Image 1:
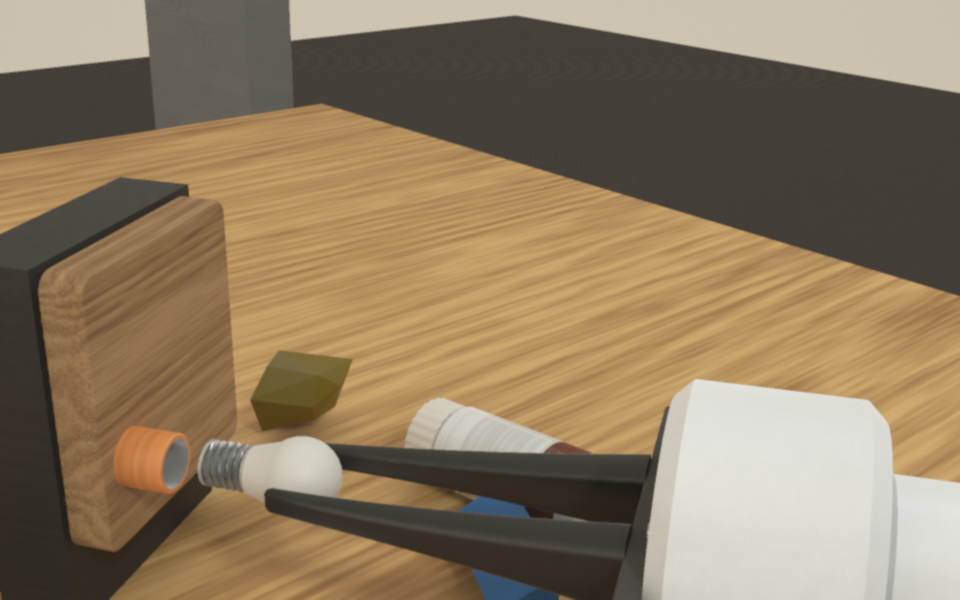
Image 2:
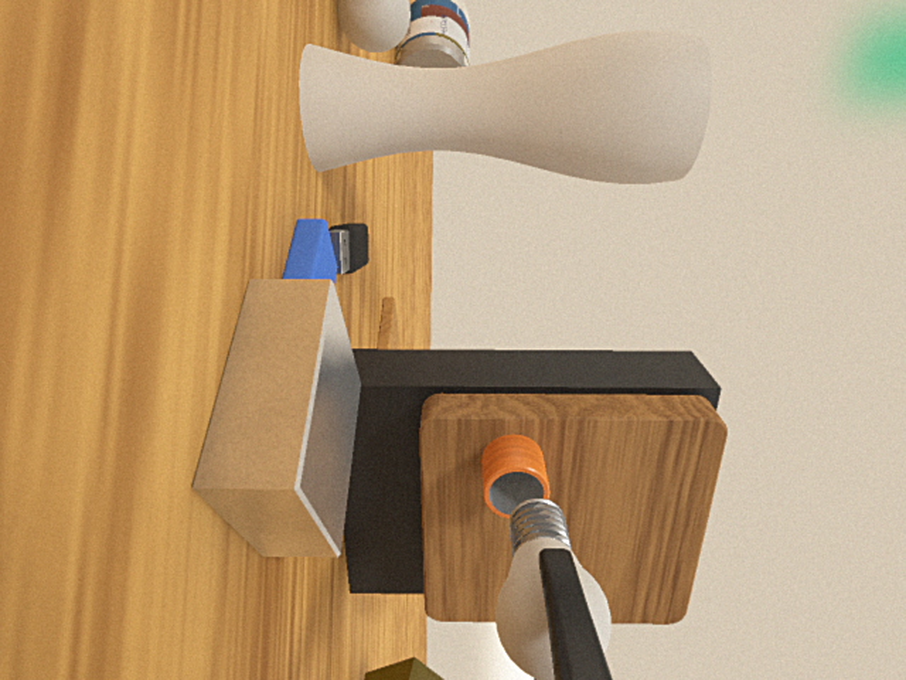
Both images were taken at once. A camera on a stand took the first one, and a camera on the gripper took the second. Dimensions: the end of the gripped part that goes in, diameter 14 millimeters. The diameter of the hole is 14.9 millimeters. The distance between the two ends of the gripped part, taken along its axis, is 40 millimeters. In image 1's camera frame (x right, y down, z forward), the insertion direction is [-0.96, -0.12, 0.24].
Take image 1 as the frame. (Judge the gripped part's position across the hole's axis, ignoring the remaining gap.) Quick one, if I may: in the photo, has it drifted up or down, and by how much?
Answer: Up, 2.0 mm

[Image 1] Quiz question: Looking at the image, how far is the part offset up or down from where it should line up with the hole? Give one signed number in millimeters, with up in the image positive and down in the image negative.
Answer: +2.0 mm

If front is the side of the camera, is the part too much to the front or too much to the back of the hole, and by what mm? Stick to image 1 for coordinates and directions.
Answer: Too much to the front, 4.0 mm.

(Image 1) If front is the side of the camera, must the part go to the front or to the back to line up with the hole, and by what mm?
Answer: To the back, 4.0 mm.
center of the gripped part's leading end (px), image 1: [208, 462]
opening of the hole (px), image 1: [175, 463]
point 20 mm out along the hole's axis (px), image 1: [237, 474]
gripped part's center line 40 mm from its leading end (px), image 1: [337, 483]
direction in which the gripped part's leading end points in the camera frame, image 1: [-0.96, -0.12, 0.24]
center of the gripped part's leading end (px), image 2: [536, 518]
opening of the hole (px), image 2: [516, 494]
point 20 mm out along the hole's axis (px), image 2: [523, 549]
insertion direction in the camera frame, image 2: [0.01, -0.42, 0.91]
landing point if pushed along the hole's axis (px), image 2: [531, 487]
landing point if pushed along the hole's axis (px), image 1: [170, 455]
